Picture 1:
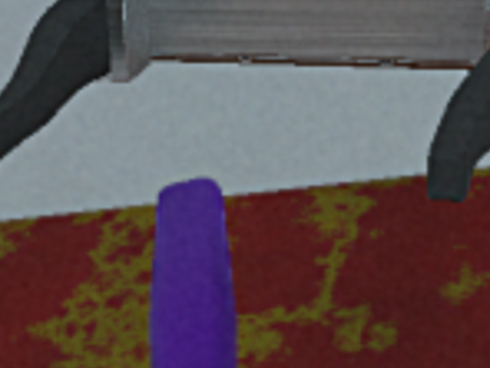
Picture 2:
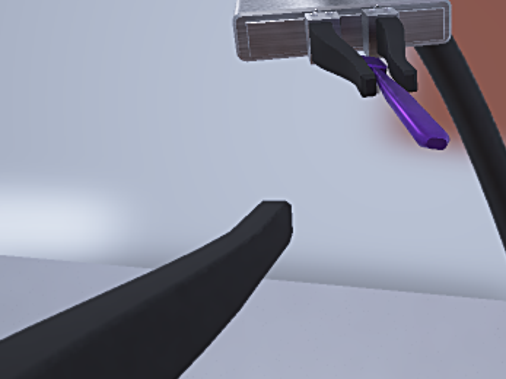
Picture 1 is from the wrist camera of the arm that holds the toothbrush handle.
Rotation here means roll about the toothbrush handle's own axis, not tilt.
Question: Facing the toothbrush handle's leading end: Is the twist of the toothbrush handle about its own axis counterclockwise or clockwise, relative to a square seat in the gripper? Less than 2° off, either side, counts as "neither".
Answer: clockwise
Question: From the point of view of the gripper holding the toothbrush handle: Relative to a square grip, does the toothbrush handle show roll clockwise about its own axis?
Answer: no
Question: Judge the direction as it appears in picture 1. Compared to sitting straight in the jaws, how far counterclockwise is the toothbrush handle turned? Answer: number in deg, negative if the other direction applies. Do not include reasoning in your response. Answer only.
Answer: 14
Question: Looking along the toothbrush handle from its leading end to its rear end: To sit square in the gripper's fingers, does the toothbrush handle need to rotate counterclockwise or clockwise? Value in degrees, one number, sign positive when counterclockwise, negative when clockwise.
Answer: 14
